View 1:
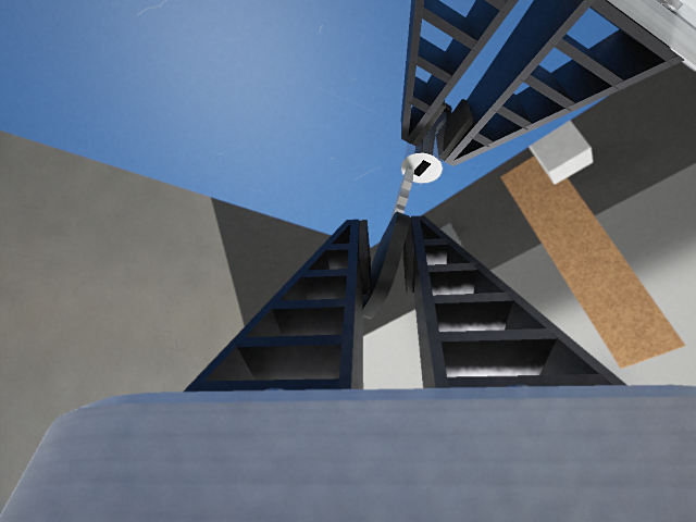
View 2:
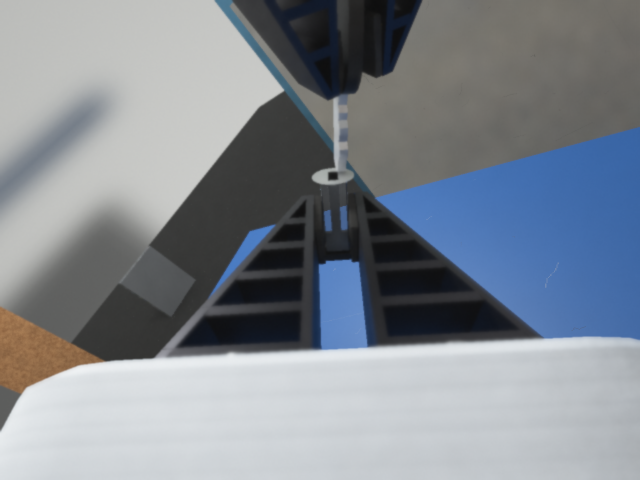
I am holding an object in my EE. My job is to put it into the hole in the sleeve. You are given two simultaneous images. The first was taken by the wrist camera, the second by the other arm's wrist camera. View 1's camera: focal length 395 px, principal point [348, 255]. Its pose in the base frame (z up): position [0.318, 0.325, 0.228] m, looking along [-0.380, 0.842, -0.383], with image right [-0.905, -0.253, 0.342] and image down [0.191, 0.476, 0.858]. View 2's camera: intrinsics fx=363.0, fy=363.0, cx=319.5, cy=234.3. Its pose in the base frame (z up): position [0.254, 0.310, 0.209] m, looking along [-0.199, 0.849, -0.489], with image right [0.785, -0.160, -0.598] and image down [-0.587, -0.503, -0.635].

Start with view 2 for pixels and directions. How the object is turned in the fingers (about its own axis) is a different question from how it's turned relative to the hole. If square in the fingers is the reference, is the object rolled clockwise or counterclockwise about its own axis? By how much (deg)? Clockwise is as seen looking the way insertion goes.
Clockwise, 17 deg

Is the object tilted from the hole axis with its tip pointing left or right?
Left

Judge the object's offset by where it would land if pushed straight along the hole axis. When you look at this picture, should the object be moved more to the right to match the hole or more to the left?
left

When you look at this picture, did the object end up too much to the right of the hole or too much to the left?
right

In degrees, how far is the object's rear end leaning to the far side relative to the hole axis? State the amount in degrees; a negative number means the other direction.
5

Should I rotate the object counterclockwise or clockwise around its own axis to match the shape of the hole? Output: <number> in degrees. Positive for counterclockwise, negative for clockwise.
-13

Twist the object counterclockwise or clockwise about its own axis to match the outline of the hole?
Clockwise

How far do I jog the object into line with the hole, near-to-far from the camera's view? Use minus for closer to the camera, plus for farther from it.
-2.6 mm

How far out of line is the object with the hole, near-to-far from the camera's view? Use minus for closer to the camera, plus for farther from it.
+2.6 mm
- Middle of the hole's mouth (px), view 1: [421, 168]
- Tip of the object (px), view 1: [409, 171]
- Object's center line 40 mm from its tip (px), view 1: [378, 282]
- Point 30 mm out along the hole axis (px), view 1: [409, 247]
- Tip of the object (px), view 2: [340, 170]
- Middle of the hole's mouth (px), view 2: [333, 176]
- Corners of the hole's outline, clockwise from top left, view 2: [327, 172], [337, 171], [338, 180], [328, 180]
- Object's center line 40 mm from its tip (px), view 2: [340, 15]
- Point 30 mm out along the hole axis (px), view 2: [325, 64]
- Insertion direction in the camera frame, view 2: [0.08, 0.85, 0.52]
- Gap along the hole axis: 0.0005 m
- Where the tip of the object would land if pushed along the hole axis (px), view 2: [341, 172]
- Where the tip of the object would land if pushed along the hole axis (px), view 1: [409, 170]

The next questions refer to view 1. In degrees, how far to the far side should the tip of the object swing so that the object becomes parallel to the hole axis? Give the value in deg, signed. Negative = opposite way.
3
